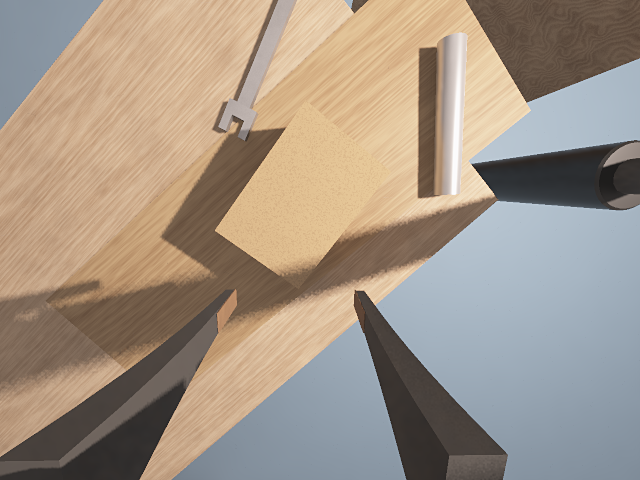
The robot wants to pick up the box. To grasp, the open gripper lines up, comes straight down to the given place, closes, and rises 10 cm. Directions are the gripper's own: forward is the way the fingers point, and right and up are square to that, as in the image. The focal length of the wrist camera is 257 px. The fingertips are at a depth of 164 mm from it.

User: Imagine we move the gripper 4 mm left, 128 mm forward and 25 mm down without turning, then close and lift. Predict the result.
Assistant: It slips out as the fingers close.
